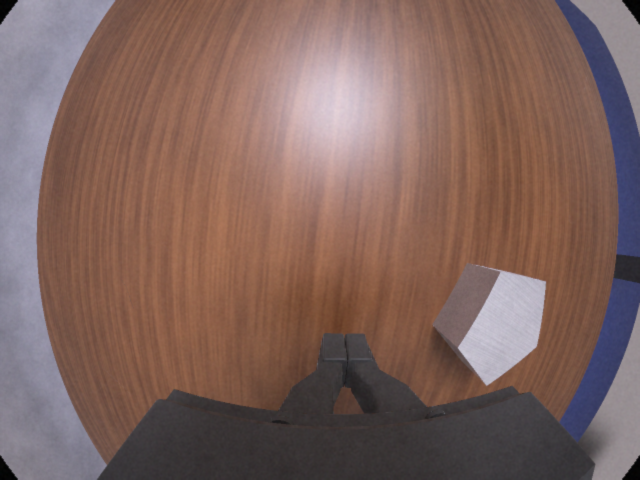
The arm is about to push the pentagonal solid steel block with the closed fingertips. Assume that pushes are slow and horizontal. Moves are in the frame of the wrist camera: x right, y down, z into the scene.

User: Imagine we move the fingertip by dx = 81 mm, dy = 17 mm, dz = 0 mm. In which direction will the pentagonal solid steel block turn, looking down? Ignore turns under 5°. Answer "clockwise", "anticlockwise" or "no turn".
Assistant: anticlockwise
